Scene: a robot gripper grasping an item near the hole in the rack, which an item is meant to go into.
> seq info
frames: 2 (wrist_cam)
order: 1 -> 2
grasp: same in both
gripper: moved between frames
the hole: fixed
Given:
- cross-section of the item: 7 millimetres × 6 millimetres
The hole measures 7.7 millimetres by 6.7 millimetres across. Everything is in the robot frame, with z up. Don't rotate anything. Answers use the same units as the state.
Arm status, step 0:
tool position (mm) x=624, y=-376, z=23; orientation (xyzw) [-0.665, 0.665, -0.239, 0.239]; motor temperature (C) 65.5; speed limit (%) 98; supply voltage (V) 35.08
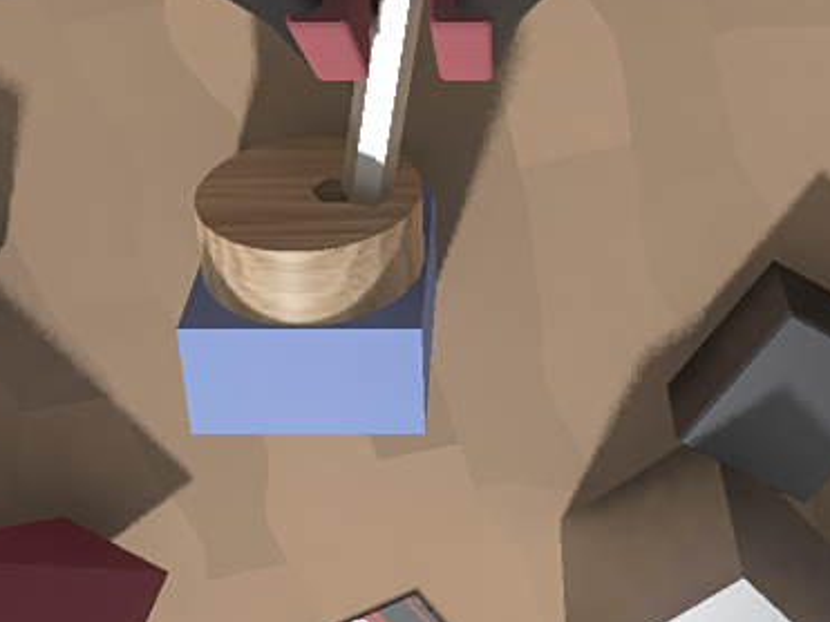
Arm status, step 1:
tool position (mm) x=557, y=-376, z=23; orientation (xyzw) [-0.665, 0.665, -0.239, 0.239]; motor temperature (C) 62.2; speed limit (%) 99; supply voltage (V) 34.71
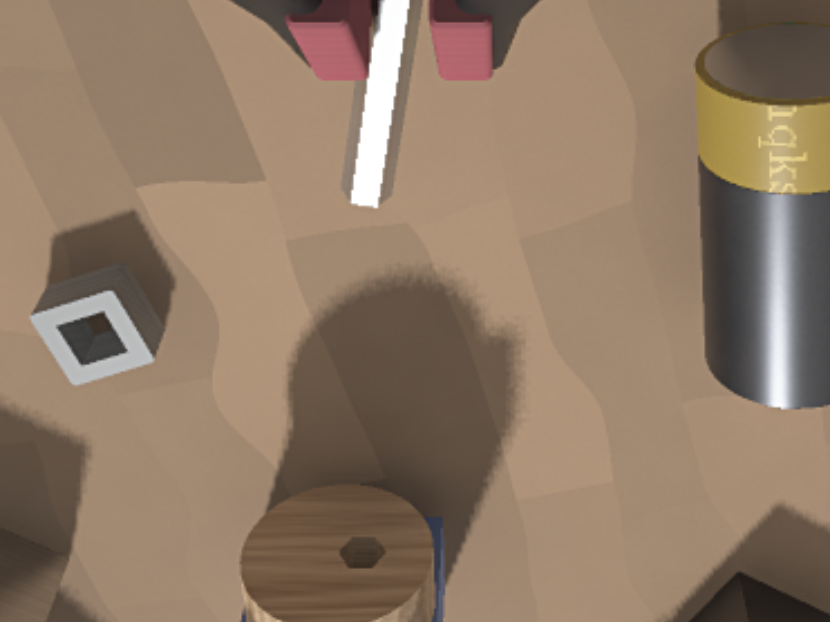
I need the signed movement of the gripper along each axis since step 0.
x=-67, y=0, z=0
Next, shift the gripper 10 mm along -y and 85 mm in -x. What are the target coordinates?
x=472, y=-386, z=23
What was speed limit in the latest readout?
99%
